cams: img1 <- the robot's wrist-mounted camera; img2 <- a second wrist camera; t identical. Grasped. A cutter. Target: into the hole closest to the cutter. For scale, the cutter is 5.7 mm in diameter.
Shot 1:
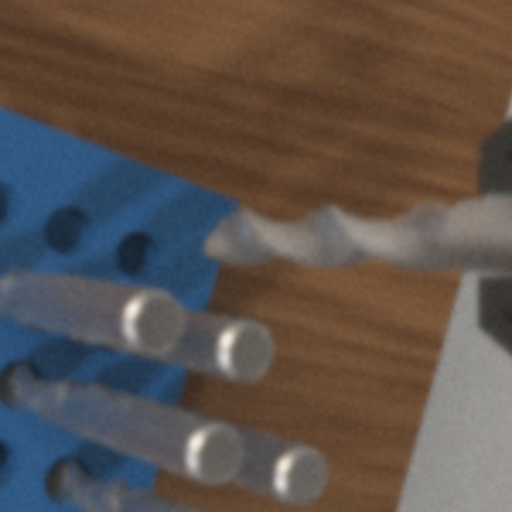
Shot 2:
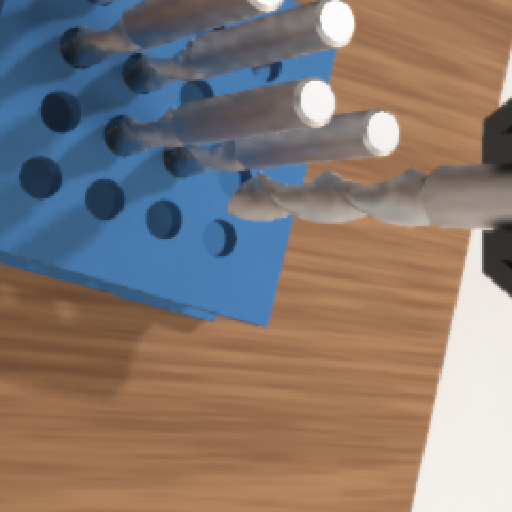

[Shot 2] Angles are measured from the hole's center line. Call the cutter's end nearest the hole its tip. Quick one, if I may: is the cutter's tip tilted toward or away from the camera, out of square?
Away
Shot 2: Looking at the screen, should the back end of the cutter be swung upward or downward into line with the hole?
upward
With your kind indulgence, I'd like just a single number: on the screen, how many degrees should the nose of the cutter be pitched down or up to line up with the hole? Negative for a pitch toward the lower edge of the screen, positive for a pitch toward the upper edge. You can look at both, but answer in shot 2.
-2°
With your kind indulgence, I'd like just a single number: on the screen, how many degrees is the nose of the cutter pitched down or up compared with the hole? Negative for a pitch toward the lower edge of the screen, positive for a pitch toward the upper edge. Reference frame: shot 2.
+2°
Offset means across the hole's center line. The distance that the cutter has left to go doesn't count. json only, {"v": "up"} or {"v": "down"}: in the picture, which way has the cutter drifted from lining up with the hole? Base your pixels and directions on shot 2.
{"v": "down"}
